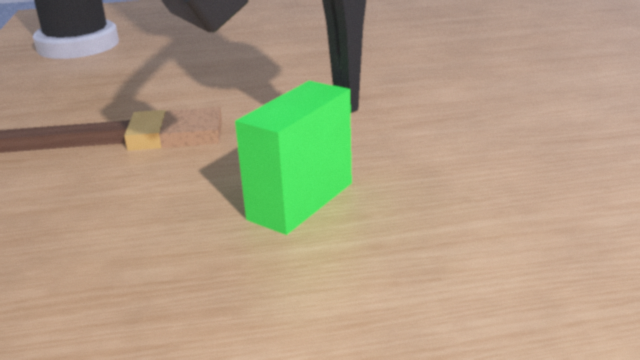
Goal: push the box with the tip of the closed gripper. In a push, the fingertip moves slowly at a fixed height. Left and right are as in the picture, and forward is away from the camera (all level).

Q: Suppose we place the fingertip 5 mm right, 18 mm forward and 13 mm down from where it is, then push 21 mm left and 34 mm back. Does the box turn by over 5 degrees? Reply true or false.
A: false
